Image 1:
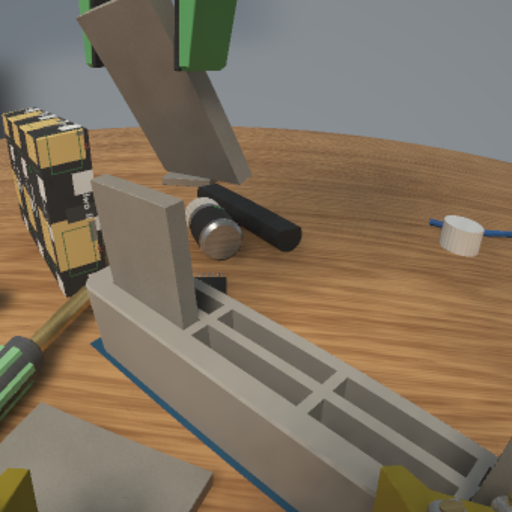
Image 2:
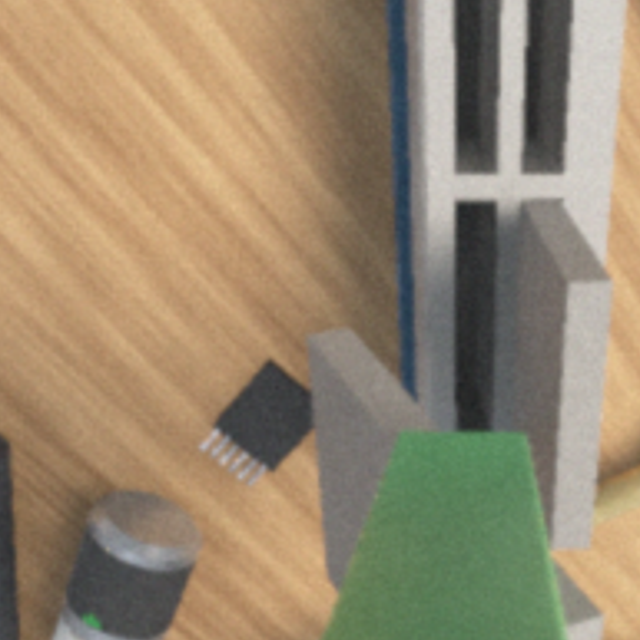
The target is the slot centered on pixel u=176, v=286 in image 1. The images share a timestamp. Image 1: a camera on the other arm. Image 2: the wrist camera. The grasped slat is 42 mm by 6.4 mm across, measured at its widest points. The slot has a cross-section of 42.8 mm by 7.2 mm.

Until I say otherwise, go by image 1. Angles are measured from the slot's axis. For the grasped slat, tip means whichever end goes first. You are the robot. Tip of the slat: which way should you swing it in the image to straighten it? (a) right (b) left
b

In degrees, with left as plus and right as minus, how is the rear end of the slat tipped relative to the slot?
+18.8°

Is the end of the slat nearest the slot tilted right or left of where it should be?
right

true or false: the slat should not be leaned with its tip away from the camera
true

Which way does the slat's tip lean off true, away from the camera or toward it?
Away

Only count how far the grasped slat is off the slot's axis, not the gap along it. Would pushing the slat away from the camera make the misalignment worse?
Yes

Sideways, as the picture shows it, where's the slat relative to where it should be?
Too far right

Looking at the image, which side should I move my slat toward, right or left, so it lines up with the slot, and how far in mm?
Left, 15 mm
